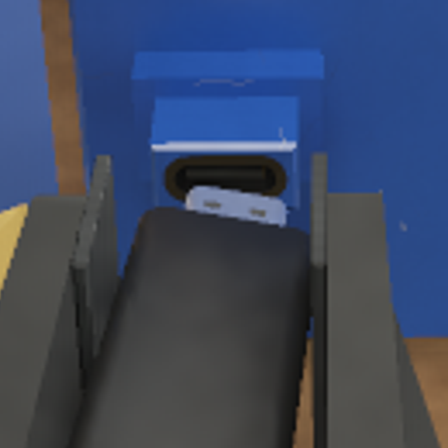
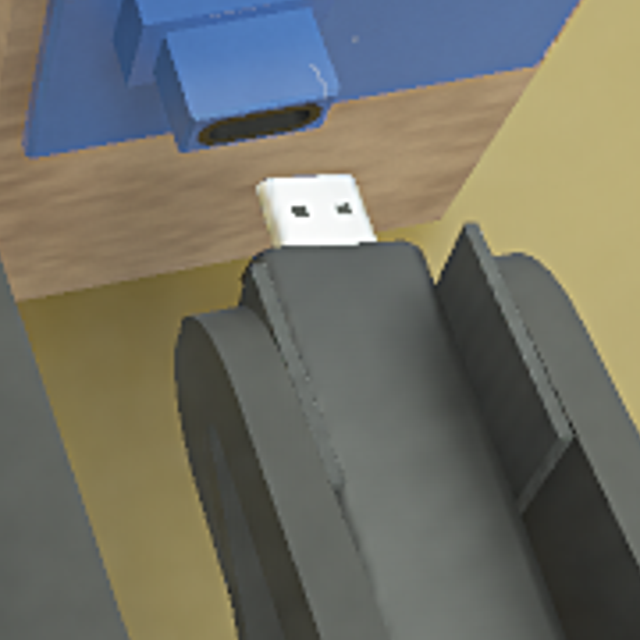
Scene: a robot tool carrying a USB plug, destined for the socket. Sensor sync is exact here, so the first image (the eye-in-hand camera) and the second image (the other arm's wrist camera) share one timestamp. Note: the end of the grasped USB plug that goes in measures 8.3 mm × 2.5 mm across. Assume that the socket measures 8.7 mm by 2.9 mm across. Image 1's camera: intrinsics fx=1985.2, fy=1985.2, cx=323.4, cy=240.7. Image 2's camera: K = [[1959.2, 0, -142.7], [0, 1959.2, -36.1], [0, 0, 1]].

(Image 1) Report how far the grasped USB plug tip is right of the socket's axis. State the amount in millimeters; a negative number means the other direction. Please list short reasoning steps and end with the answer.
Tip at [237, 204], socket at [225, 179]
Gap along the axis ≈ 6.5 mm
Pushed straight in, it lands at [239, 162]
Its miss has a component of 13.5 px right
Scale that way ≈ 11.77 px/mm
Offset = 13.5 / 11.77 = 1.1 mm
=> 1.1
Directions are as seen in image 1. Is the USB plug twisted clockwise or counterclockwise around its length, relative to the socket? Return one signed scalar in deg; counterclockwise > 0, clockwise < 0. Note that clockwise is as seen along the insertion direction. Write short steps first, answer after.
Across its tip, its midline runs from [188, 195] to [286, 212]
Matched to the socket, that would run from [187, 203] to [287, 205]
So it's rolled about 9° clockwise
=> -9
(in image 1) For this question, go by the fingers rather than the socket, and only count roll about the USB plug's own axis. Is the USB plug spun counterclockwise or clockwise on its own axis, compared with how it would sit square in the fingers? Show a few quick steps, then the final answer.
Across its tip, its midline runs from [188, 195] to [286, 212]
Square in the fingers, that would run from [187, 203] to [287, 205]
So it's rolled about 10° clockwise
=> clockwise
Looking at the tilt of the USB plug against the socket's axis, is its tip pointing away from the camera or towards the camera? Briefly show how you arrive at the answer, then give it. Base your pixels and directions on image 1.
If it were straight, the USB plug would be seen about 34° from end-on
It's seen about 27° from end-on
Its back end leans 34 - 27 = 7° towards the camera, so its tip points away from the camera
=> away
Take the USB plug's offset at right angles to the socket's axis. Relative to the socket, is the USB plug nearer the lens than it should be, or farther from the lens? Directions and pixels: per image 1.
Nearer
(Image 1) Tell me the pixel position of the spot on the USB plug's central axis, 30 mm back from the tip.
[193, 397]
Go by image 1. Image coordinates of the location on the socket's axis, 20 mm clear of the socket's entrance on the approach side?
[215, 320]
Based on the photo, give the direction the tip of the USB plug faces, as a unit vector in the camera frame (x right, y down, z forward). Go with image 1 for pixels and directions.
[0.06, -0.46, 0.89]
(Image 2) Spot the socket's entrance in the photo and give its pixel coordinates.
[259, 124]
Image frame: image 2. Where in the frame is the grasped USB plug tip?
[304, 183]
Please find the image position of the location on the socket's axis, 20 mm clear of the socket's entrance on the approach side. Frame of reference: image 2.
[339, 354]
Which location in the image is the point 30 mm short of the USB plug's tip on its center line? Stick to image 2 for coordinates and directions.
[425, 545]
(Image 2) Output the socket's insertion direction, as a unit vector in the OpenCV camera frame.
[-0.20, -0.84, 0.51]
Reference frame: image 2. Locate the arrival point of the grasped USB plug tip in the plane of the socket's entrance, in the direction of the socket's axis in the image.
[279, 111]
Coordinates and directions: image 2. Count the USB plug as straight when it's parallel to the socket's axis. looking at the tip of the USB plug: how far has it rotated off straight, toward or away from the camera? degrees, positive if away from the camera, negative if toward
+8°
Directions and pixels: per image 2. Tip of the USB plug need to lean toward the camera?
Yes
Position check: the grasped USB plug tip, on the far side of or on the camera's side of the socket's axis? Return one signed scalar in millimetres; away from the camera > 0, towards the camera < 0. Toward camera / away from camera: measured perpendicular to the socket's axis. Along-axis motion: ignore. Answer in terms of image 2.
-1.2
